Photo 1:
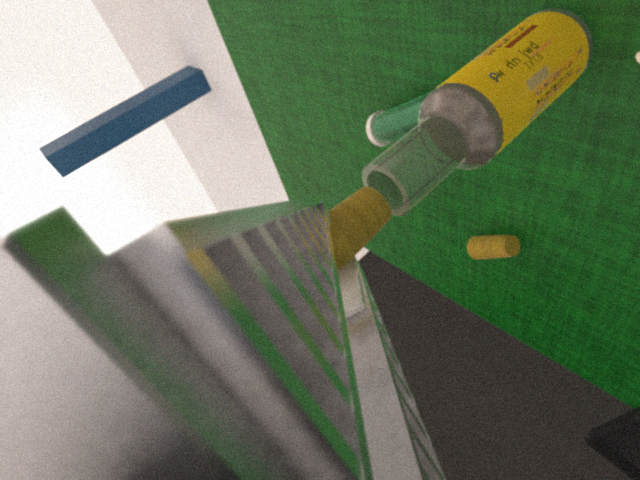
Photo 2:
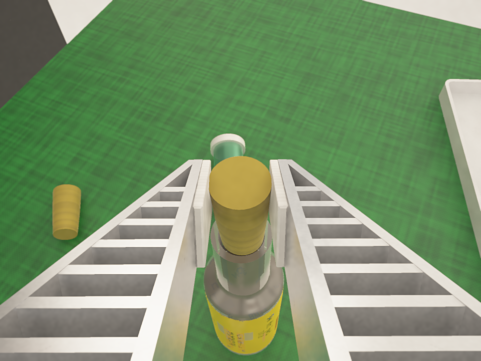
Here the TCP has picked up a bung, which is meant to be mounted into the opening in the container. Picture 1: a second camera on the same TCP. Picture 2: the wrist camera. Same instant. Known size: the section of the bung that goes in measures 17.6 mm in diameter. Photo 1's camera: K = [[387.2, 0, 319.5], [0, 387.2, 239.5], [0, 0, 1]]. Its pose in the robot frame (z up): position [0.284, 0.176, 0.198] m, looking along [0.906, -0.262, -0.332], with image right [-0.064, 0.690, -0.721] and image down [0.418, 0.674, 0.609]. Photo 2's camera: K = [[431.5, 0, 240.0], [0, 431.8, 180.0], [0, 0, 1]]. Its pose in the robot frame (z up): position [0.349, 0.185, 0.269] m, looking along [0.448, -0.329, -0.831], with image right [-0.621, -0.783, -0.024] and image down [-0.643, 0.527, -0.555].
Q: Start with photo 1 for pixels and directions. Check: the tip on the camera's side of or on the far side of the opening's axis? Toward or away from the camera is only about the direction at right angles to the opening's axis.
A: camera's side
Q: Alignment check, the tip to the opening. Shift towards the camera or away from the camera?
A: away
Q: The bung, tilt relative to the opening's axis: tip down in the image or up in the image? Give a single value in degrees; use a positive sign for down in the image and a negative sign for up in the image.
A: 0
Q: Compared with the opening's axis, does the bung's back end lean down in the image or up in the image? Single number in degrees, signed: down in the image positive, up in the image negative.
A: 0
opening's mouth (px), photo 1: (384, 191)
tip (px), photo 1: (375, 204)
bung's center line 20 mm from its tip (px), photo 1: (336, 237)
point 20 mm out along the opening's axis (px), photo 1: (348, 222)
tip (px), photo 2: (242, 235)
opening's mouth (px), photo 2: (241, 234)
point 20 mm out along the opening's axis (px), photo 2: (240, 208)
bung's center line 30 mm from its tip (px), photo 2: (240, 190)
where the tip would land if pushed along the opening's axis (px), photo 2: (242, 246)
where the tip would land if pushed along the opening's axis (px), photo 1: (392, 189)
